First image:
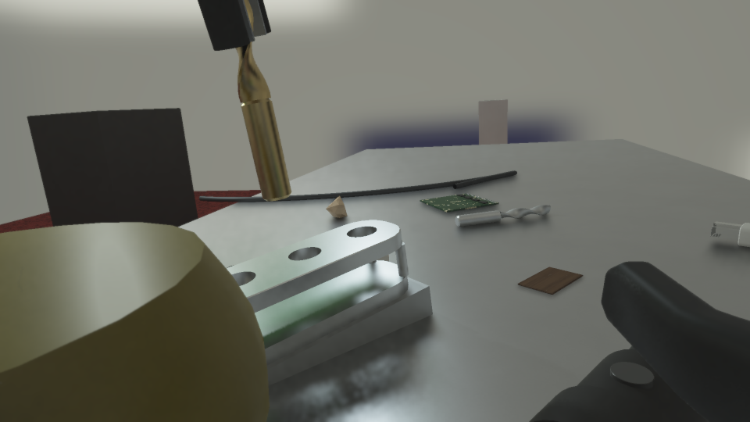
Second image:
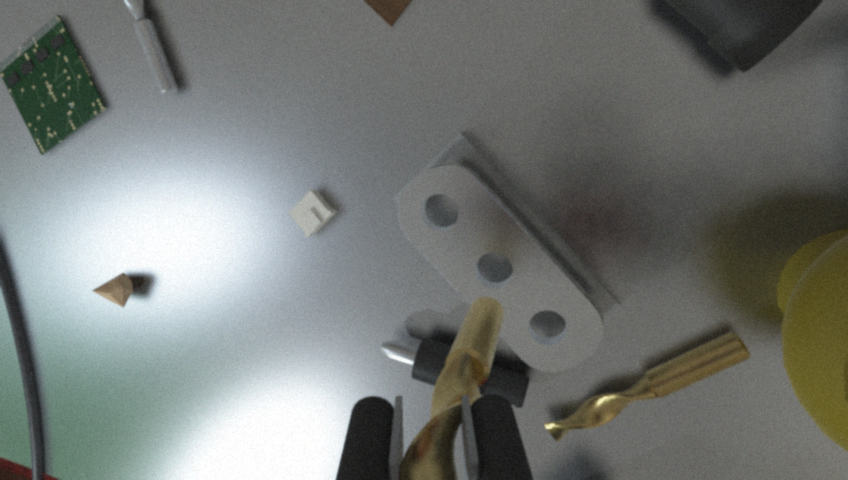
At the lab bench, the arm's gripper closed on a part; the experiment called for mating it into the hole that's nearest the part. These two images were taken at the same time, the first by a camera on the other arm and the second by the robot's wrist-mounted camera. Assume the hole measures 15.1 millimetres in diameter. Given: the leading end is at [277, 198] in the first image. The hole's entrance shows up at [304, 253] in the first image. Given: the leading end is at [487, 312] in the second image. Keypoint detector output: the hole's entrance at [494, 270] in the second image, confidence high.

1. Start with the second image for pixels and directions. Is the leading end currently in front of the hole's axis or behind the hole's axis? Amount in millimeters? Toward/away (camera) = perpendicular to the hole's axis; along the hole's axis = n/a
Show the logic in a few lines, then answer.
The second image: leading end at [487, 312], hole at [494, 270]
The first image: leading end at [277, 198], hole at [304, 253]
Let g be the gap along the axis, d the offset away from the second image's camera, and s the offset to the right in the second image
s ≈ 1.7 mm
In the second image it looks 14.8 mm out along the axis: 0.32 g + 0.95 d - 0.01 s = 14.8
In the first image it looks 26.0 mm out along the axis: 0.94 g + 0.19 d - 0.29 s = 26.0
Solving: g = 26.9 mm, d = 6.5 mm
Final answer: 6.5 mm behind

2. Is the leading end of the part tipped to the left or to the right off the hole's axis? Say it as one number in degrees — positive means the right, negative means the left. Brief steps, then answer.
Leading end at [487, 312]
50 mm back along its center line: [460, 386]
If it were straight, that would be at [467, 383]
The difference has a component of 5.9 px to the left
At about 3.81 px/mm, that's 5.9 / 3.81 = 1.5 mm
Its rear end leans asin(1.5 / 50) = 2° that way, so its leading end points to the right
Final answer: 2

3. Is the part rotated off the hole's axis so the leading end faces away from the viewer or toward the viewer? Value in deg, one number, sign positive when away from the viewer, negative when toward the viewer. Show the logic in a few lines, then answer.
If it were straight, the part would be seen about 23° from end-on
It's seen about 25° from end-on
Its rear end leans 25 - 23 = 2° away from the viewer, so its leading end points toward the viewer
Final answer: -2
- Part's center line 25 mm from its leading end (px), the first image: [265, 140]
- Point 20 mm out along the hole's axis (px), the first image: [296, 211]
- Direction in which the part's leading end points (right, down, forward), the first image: [0.16, 0.95, 0.25]
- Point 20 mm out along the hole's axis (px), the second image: [489, 287]
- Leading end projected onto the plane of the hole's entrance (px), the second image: [493, 286]
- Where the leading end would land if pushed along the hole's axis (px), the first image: [290, 254]
